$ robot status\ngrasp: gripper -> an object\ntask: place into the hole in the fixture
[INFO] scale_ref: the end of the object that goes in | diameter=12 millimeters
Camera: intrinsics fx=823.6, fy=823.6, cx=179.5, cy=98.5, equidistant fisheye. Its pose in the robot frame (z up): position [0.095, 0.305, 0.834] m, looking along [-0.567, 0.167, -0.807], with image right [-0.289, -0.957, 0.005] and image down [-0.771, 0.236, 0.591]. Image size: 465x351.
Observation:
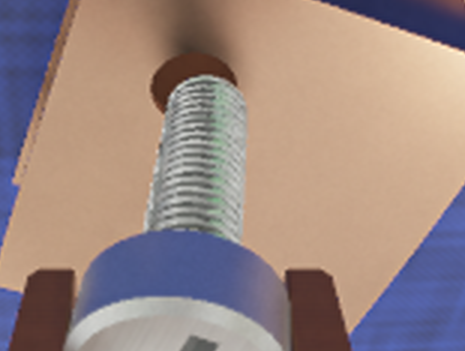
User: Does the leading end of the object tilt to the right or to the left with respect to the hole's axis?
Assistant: Right
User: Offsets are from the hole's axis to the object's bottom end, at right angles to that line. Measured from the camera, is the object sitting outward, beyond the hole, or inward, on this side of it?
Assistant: Outward
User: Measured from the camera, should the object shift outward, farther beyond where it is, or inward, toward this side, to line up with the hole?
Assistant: Inward
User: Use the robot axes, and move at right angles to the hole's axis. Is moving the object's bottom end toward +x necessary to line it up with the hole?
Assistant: Yes
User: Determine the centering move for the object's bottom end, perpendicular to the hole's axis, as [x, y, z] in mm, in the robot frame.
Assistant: [2.6, 1.3, 0.0]
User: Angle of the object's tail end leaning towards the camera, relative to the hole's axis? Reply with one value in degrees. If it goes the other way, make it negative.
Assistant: +4
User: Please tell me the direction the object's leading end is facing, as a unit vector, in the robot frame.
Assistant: [-0.10, -0.07, -0.99]
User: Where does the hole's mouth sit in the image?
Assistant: (194, 89)
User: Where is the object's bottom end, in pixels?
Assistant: (207, 108)
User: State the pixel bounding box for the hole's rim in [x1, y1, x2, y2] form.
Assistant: [150, 52, 237, 123]
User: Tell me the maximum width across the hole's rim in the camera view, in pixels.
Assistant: 87 px
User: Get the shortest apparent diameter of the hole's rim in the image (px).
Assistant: 71 px
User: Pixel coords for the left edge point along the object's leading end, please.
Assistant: (168, 108)
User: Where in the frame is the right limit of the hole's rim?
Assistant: (237, 87)
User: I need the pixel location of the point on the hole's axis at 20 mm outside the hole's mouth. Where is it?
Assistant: (197, 180)
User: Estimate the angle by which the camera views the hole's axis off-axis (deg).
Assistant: 36°
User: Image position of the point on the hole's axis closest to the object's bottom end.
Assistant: (194, 96)
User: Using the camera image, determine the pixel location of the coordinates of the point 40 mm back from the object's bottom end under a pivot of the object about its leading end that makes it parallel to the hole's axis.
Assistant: (218, 325)
